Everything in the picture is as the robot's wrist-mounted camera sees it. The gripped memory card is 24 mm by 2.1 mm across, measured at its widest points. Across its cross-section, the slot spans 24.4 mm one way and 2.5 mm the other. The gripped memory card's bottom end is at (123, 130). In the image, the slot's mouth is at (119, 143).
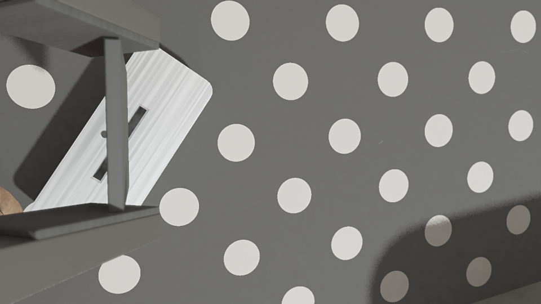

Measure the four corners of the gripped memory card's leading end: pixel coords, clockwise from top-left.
(116, 72), (127, 73), (129, 186), (119, 186)
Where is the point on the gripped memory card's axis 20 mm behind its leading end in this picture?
(118, 128)
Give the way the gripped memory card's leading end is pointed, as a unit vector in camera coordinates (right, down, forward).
[-0.30, -0.04, 0.95]
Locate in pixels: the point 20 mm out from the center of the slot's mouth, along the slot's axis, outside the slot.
(113, 148)
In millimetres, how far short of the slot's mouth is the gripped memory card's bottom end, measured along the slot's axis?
Hard to tell from nearly end-on: probably 25 to 39 mm. A side view would settle it.
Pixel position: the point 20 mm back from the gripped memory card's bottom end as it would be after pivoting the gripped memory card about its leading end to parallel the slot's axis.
(114, 134)
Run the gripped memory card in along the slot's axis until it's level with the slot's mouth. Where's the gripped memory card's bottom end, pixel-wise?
(131, 126)
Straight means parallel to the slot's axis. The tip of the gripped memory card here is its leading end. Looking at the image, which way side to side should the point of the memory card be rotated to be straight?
Right
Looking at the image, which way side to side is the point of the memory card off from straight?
Left
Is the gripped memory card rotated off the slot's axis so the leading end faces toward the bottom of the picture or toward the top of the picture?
Down
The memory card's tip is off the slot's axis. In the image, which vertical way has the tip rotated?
Down
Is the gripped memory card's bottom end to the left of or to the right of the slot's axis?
Right
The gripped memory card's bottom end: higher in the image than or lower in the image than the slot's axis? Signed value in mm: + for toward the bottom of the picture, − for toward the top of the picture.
-4.9
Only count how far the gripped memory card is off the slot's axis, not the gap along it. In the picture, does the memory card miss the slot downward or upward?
It misses upward in the picture.
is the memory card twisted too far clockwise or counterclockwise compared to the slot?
counterclockwise
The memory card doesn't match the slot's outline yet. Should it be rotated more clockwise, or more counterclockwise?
It should be rotated more clockwise.
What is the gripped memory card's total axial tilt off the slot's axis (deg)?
3
